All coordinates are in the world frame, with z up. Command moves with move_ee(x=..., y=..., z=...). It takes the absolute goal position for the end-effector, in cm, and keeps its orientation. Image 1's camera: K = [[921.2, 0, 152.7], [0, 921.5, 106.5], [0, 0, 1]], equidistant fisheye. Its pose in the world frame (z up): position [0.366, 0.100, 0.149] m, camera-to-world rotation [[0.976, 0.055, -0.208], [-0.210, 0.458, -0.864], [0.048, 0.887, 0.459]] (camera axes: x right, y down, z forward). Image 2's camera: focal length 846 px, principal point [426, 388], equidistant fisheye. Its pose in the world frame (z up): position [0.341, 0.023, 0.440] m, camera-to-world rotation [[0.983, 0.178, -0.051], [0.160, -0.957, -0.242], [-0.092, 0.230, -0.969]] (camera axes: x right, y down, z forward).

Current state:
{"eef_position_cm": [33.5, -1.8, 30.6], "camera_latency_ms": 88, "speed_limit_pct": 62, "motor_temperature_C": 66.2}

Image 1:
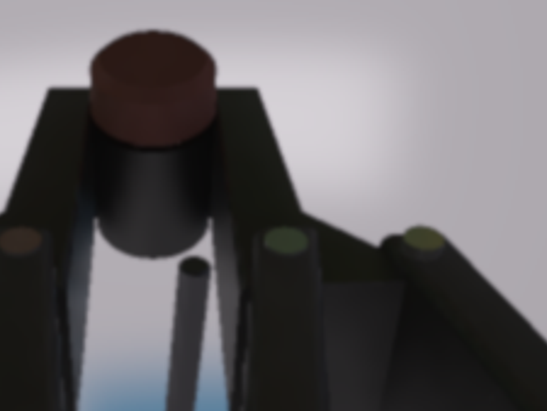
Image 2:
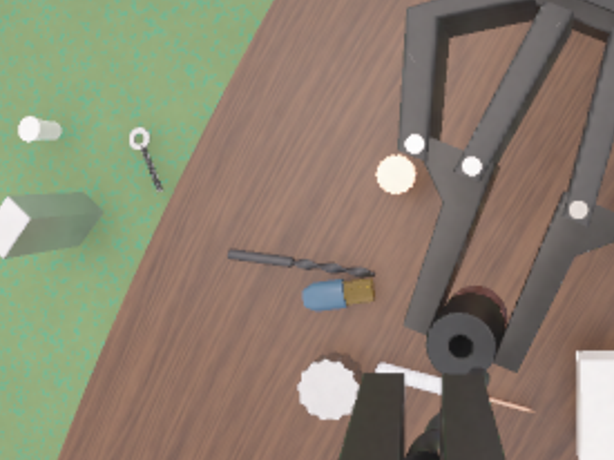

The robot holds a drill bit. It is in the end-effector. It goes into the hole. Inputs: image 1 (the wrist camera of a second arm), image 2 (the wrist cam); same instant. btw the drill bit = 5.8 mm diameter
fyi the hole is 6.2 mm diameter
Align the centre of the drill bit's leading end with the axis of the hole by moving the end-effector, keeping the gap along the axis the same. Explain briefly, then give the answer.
Now at [33.5, -1.8, 30.6]
Move by [-0.7, 0.3, 0.0]
x: 33.5 - 0.7 = 32.8
y: -1.8 + 0.3 = -1.5
z: 30.6 + 0.0 = 30.6
=> move_ee(x=32.8, y=-1.5, z=30.6)
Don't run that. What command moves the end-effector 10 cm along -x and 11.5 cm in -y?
move_ee(x=23.5, y=-13.3, z=30.6)
